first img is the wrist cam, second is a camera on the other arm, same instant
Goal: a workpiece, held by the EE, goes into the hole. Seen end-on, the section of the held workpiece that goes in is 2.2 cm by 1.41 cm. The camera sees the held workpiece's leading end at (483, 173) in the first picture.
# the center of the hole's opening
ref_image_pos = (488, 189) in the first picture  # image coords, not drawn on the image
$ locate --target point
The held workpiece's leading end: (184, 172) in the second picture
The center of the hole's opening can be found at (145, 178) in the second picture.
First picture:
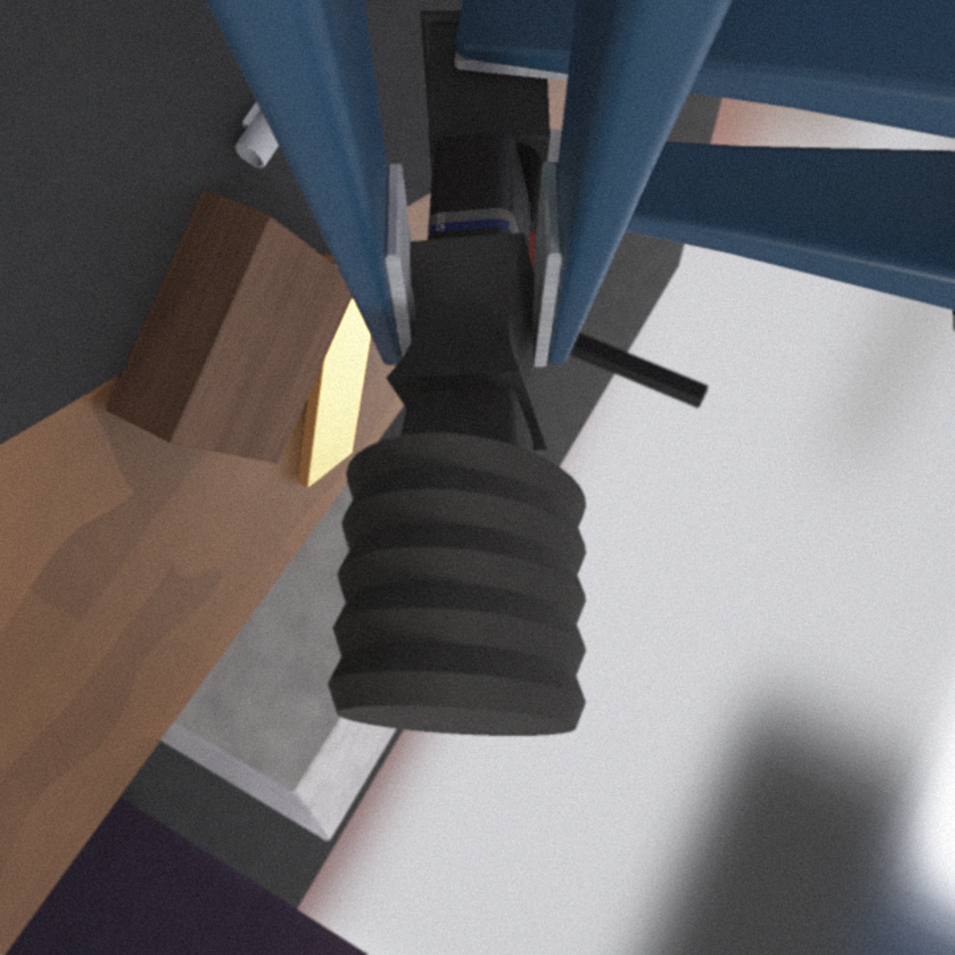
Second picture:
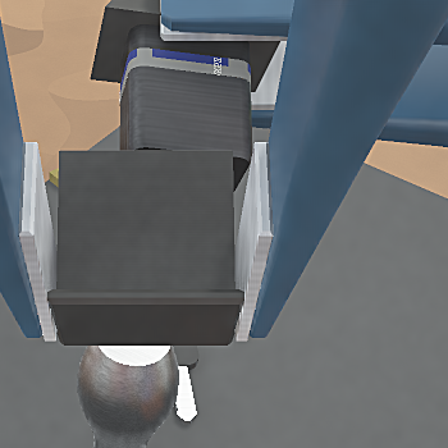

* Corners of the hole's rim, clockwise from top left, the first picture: (439, 145), (539, 144), (532, 228), (444, 229)
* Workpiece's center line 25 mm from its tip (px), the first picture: (478, 299)
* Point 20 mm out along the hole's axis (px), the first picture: (490, 285)
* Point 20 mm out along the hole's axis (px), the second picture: (145, 74)
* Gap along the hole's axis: 1.6 mm
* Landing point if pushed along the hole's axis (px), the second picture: (184, 181)
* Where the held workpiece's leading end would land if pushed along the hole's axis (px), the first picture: (483, 166)
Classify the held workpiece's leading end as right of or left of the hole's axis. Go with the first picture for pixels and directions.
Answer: Left
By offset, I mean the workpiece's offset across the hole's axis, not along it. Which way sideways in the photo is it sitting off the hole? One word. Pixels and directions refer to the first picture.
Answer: left
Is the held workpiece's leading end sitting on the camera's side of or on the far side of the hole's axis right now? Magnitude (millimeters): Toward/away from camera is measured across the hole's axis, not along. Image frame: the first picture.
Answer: 6.9 mm to the camera's side
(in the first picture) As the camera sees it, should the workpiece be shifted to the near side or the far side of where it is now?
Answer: the far side
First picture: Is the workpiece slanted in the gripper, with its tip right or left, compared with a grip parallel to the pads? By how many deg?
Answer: 3° right
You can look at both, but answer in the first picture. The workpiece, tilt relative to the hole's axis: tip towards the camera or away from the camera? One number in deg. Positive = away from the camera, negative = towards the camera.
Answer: 0
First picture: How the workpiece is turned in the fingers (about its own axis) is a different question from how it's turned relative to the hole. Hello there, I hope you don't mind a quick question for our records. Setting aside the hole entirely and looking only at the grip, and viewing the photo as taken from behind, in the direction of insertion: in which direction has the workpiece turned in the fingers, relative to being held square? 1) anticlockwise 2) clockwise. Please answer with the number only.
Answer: 1
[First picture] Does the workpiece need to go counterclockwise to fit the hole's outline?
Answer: No
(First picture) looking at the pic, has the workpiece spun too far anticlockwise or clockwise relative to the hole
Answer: anticlockwise
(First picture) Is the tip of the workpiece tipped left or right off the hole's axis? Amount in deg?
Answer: 3° right
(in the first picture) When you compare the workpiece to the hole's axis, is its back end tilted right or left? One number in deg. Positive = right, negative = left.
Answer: -3
